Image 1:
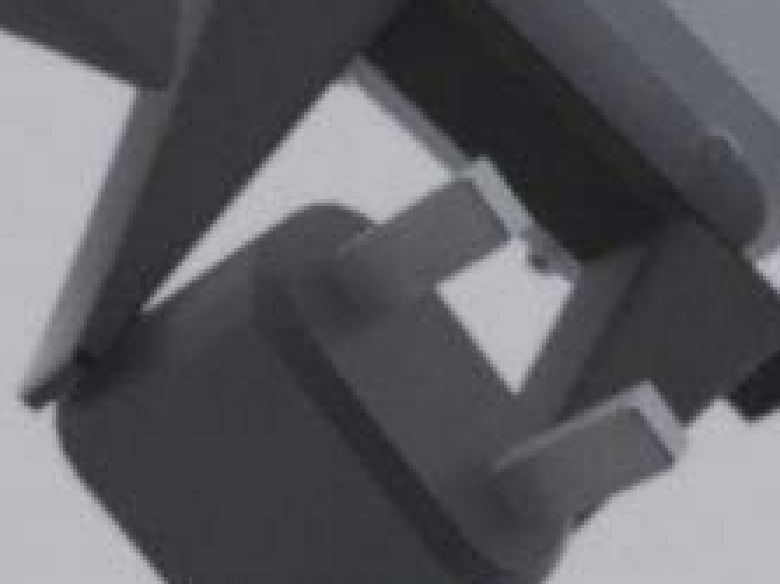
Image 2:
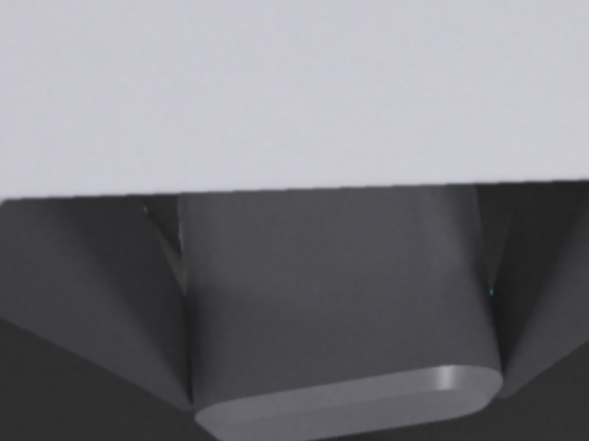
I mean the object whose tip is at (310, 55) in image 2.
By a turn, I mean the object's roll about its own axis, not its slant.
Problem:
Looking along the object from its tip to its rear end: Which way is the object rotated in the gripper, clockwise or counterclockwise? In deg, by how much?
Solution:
Clockwise, 12°
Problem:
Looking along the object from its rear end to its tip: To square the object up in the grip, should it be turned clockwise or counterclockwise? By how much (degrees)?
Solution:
Clockwise, 12°
